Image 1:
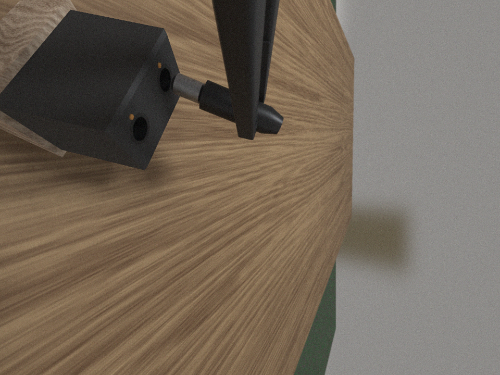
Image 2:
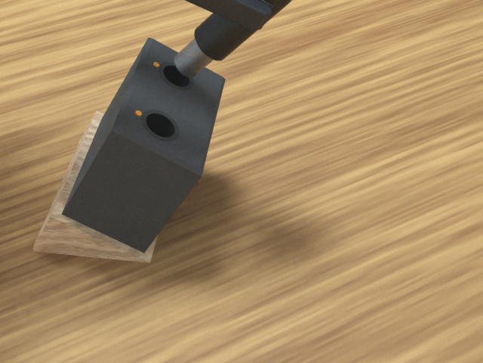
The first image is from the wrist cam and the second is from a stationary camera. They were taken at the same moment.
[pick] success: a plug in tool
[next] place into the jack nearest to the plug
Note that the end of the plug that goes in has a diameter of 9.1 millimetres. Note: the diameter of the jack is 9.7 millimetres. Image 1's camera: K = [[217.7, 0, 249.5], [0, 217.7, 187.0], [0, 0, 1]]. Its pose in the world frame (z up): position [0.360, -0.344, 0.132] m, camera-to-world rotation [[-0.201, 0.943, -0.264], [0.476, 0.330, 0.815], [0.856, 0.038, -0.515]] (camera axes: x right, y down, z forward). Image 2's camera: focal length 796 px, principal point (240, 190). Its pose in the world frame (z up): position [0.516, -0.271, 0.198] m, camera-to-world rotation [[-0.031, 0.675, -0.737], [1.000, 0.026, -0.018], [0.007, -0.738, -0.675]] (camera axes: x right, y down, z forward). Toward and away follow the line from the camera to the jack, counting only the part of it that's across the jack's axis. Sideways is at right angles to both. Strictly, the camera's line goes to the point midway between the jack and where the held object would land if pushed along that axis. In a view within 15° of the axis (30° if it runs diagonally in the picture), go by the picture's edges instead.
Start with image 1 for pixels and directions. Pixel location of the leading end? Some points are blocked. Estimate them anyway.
(173, 82)
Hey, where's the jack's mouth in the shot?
(165, 80)
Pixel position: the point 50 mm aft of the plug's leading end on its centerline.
(276, 124)
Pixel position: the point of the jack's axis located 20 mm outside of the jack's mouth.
(208, 89)
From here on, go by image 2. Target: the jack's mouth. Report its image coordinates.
(176, 76)
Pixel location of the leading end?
(182, 68)
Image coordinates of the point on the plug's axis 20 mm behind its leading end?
(222, 32)
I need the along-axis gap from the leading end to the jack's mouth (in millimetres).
4.0 mm
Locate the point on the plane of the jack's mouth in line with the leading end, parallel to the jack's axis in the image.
(177, 76)
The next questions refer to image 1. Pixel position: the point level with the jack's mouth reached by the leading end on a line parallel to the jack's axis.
(165, 80)
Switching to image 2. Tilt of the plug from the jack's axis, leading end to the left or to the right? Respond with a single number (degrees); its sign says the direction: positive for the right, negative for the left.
-13
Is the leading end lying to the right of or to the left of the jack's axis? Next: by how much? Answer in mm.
right, 0.2 mm
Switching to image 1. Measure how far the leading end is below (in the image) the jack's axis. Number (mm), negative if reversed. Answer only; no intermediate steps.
0.1
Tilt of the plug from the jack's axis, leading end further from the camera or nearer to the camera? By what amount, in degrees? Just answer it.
nearer, 9°
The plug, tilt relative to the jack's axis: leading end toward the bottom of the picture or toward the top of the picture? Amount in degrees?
up, 10°
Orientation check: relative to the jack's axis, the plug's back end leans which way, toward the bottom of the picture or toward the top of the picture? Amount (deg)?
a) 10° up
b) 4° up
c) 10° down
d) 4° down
c
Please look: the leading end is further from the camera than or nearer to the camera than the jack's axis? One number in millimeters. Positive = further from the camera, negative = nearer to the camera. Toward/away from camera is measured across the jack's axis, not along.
0.2
